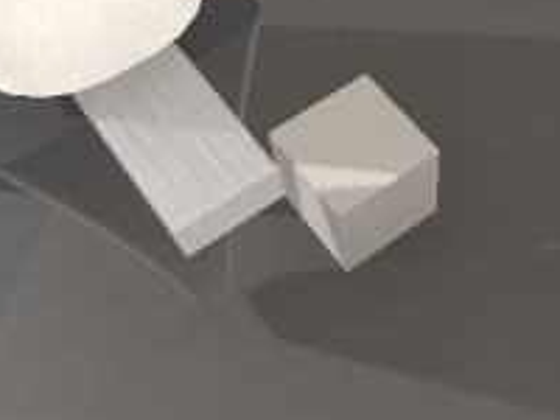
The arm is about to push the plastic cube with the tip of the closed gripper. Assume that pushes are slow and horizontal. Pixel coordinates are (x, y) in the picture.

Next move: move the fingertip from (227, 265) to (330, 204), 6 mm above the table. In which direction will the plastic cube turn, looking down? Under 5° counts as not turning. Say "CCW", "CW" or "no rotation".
no rotation
